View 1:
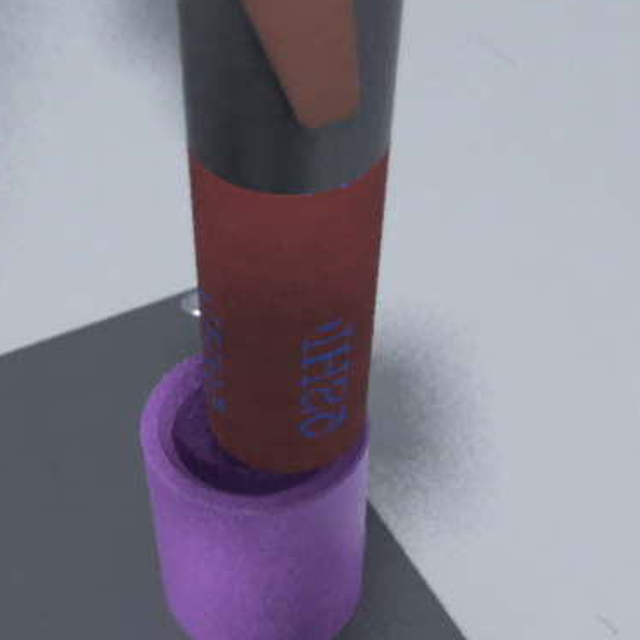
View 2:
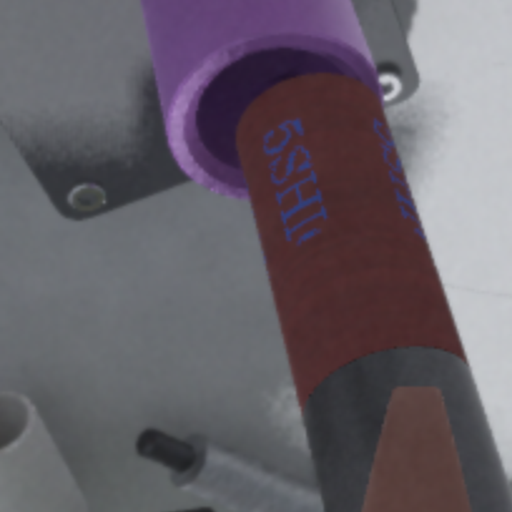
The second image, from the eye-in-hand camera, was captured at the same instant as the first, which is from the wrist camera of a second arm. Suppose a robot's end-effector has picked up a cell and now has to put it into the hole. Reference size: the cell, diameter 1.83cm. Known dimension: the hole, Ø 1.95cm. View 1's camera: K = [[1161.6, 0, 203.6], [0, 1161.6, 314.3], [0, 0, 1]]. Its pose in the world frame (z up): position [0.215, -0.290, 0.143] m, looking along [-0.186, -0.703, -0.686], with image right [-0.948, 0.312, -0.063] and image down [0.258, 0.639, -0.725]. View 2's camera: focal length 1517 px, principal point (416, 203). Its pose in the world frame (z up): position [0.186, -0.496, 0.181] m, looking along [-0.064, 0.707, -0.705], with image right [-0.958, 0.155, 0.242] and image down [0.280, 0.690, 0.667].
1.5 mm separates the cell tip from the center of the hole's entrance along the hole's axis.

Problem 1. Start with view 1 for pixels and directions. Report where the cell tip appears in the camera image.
(285, 409)
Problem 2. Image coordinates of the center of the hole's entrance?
(254, 419)
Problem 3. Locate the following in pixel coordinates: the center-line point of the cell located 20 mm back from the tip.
(286, 290)
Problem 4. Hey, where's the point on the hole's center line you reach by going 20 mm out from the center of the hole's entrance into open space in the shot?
(248, 293)
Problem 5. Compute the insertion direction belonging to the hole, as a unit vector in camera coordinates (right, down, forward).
[0.06, 0.72, 0.69]
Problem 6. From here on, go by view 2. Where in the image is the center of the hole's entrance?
(277, 121)
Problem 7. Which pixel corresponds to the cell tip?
(310, 127)
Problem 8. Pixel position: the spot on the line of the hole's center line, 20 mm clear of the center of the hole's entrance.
(309, 233)
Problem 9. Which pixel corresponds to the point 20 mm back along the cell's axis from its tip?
(345, 249)
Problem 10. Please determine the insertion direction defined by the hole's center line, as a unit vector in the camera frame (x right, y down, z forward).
[-0.24, -0.67, 0.70]
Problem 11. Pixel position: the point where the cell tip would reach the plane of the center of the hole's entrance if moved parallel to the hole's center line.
(307, 119)
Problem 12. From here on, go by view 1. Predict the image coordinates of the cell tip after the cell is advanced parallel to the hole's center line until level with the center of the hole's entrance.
(286, 417)
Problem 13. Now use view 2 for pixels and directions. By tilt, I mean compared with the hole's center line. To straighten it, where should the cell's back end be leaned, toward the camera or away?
It should be leaned toward the camera.
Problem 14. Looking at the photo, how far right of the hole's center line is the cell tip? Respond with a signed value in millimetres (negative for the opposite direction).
3.5
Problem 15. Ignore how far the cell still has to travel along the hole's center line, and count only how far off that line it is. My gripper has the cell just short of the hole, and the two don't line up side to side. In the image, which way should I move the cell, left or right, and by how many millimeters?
Left, 3.5 mm
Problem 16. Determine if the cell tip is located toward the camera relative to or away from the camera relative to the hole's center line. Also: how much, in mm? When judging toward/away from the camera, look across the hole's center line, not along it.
1.1 mm away
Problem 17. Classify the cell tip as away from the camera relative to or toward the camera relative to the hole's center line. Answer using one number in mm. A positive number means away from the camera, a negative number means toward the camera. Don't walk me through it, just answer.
1.1
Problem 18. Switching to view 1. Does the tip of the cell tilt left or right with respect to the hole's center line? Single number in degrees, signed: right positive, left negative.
-0.9
